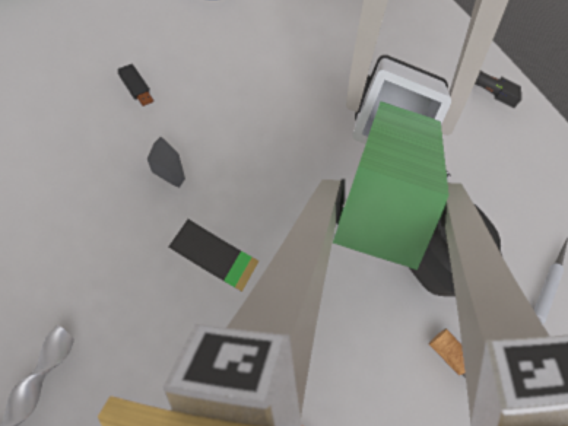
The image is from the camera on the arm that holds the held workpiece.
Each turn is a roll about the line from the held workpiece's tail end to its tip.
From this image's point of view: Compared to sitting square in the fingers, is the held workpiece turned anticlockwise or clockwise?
clockwise
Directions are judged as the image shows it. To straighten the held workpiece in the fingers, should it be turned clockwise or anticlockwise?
anticlockwise
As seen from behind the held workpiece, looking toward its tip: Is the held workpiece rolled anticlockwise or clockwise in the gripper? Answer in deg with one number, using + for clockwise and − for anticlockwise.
+17
